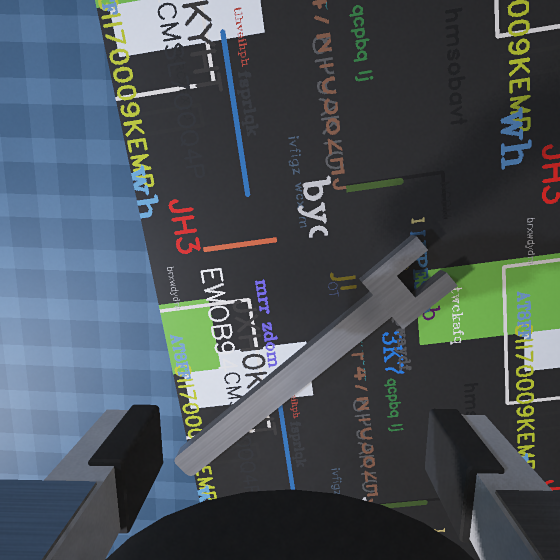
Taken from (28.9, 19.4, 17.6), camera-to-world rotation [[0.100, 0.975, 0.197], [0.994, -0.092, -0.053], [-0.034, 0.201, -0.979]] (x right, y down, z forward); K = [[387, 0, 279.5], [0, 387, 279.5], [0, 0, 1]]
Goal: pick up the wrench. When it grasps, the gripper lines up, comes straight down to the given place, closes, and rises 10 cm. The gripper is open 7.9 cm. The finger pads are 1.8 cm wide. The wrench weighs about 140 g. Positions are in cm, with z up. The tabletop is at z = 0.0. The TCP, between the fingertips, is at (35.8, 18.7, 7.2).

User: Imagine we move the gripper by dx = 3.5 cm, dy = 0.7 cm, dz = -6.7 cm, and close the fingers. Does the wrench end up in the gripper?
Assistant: No

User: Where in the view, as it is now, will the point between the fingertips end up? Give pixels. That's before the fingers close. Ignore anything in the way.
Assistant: (314, 418)

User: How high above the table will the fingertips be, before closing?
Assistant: 0.5 cm
